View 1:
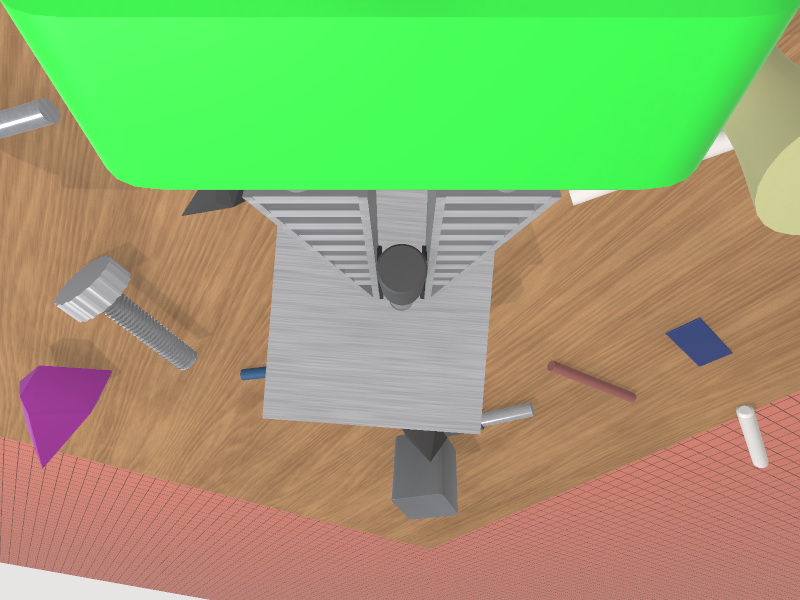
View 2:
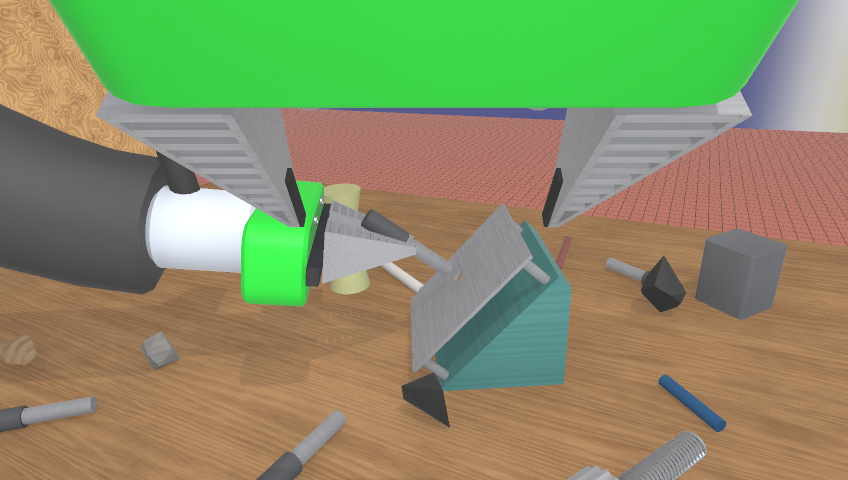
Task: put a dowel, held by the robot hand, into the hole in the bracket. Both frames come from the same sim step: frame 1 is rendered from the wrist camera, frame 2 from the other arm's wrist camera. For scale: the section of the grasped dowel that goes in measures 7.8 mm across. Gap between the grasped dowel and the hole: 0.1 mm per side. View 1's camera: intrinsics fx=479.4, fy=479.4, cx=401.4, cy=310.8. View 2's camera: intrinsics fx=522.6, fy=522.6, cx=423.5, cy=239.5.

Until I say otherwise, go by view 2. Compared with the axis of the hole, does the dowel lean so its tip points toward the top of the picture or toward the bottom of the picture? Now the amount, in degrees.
Up, 5°
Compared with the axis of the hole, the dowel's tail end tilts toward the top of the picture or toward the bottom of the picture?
Down
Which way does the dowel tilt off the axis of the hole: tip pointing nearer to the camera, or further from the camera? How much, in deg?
0°
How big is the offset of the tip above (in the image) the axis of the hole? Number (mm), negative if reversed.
0
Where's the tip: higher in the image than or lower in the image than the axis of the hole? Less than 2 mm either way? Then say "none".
none
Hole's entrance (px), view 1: (401, 298)
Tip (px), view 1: (401, 297)
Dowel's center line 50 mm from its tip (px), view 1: (401, 272)
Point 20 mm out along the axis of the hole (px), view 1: (402, 296)
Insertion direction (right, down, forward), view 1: [-0.02, 0.00, 1.00]
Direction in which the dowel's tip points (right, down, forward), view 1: [0.00, 0.08, 1.00]
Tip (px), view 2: (448, 269)
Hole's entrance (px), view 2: (458, 277)
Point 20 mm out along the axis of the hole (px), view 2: (431, 256)
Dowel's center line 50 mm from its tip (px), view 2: (374, 222)
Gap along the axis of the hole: 7 mm
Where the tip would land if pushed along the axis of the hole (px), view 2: (457, 277)
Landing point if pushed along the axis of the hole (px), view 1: (401, 298)
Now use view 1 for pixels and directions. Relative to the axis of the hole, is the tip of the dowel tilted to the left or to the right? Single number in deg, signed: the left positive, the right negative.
-1
